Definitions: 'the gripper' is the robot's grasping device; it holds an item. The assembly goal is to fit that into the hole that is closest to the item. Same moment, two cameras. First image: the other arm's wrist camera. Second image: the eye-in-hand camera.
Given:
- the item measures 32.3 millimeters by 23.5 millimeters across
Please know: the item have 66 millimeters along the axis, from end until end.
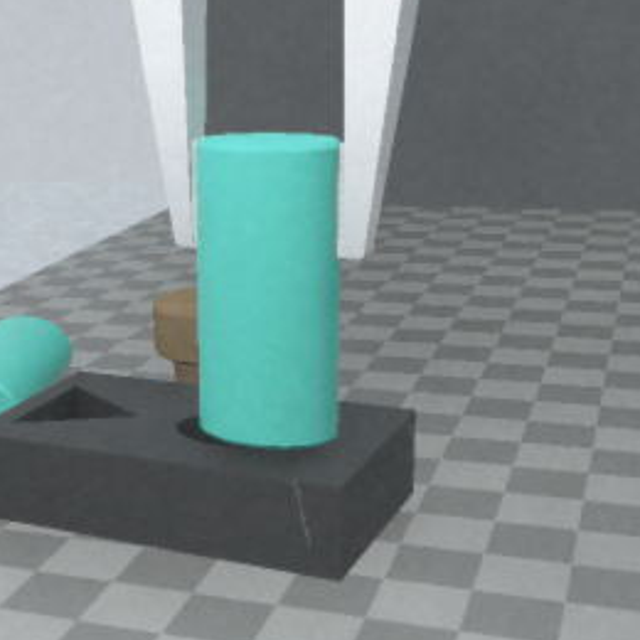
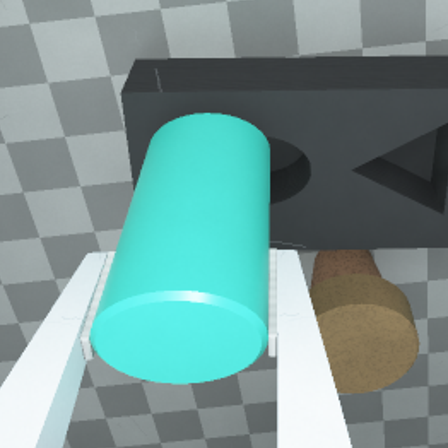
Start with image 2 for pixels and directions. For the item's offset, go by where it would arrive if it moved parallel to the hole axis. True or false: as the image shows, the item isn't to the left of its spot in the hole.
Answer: False

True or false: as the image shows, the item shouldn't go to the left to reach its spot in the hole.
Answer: True

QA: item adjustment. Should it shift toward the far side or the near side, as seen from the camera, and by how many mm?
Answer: Far side, 9.0 mm

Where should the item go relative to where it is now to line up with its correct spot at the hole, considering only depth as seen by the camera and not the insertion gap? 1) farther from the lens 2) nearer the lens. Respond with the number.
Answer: 1

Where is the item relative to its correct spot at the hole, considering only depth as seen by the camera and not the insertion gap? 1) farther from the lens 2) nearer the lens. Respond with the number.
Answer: 2
